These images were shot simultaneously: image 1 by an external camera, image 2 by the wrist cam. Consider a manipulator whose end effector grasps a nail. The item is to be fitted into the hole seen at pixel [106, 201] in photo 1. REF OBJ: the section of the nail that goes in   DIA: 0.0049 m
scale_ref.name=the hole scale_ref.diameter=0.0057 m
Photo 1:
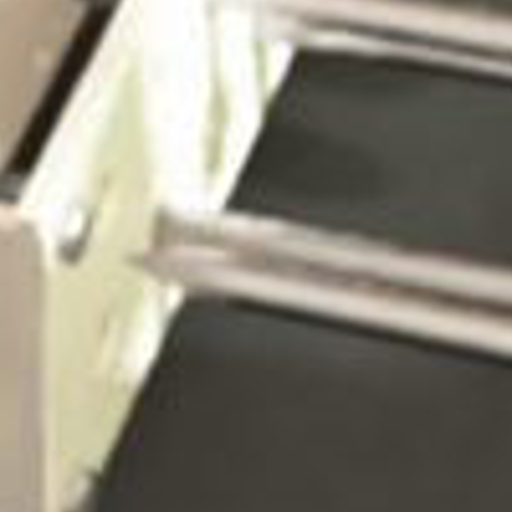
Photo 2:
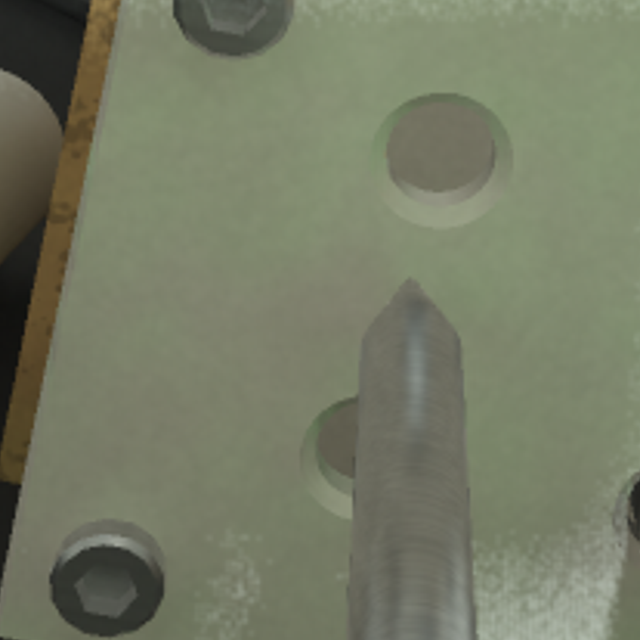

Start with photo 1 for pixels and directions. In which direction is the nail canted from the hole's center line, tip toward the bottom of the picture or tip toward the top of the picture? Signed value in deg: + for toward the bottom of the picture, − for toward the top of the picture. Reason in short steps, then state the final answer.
Tip at [123, 257]
30 mm back along its center line: [435, 324]
If it were straight, that would be at [438, 318]
The difference has a component of 6.5 px toward the bottom of the picture
At about 10.91 px/mm, that's 6.5 / 10.91 = 0.6 mm
Its tail end leans asin(0.6 / 30) = 1° that way, so its tip points toward the top of the picture
Answer: -1
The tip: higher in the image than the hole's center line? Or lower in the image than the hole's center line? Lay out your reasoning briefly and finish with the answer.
Tip at [123, 257], hole at [106, 201]
Gap along the axis ≈ 1.7 mm
Pushed straight in, it lands at [105, 253]
Its miss has a component of 51.7 px toward the bottom of the picture
Scale that way ≈ 10.86 px/mm
Offset = 51.7 / 10.86 = 4.8 mm
Answer: lower
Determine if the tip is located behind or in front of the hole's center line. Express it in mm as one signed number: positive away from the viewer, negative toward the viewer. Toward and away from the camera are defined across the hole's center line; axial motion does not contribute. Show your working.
Photo 1: tip at [123, 257], hole at [106, 201]
Photo 2: tip at [410, 285], hole at [441, 160]
Let g be the gap along the axis, d the offset away from photo 1's camera, and s the offset downward in photo 1
s ≈ 4.8 mm
In photo 1 it looks 2.6 mm out along the axis: 0.97 g + 0.23 d = 2.6
In photo 2 it looks 6.0 mm out along the axis: 0.39 g + 0.81 d + 0.44 s = 6.0
Solving: g = 1.7 mm, d = 4.0 mm
Answer: 4.0
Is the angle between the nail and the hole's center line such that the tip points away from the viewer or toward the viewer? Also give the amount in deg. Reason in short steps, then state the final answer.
If it were straight, the nail would be seen about 77° from end-on
It's seen about 75° from end-on
Its tail end leans 77 - 75 = 2° toward the viewer, so its tip points away from the viewer
Answer: away, 2°
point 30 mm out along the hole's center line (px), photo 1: [423, 262]
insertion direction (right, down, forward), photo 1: [-0.98, -0.19, 0.11]
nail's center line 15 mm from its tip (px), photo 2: [411, 437]
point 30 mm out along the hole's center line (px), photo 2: [477, 479]
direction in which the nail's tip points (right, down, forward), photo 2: [0.00, -0.21, 0.98]
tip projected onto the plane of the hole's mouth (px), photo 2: [409, 270]
